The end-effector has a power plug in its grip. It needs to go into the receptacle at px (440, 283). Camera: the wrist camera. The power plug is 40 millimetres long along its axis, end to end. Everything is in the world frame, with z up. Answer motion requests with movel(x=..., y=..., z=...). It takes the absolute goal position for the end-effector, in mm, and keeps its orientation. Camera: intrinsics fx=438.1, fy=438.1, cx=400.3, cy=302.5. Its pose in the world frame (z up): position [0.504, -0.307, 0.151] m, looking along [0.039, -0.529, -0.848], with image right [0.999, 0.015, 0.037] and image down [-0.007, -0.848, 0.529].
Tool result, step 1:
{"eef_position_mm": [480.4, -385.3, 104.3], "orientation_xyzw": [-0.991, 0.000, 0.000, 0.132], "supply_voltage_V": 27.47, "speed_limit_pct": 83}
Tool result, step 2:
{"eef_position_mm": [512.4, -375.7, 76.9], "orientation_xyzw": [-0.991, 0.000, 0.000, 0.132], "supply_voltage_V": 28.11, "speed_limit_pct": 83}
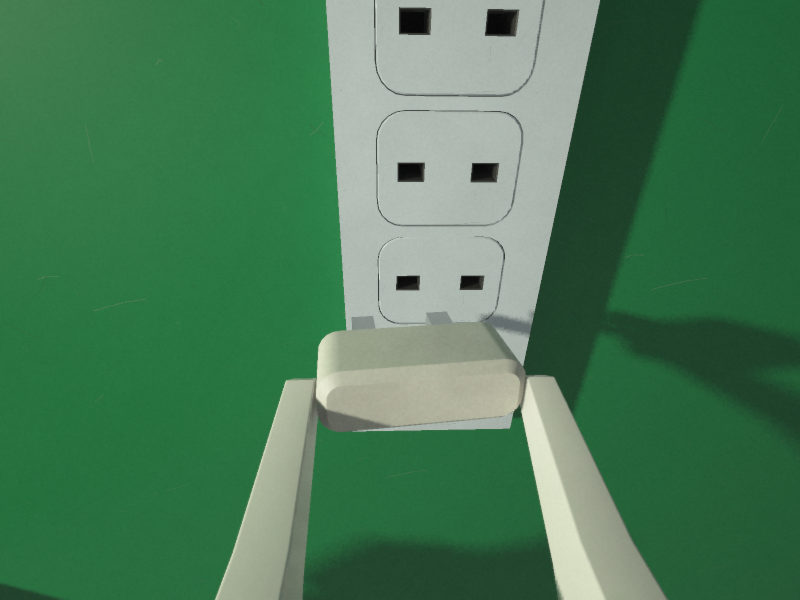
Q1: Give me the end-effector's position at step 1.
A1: [480.4, -385.3, 104.3]

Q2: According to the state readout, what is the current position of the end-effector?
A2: [512.4, -375.7, 76.9]

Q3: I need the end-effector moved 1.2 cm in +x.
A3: movel(x=524.4, y=-375.7, z=76.9)
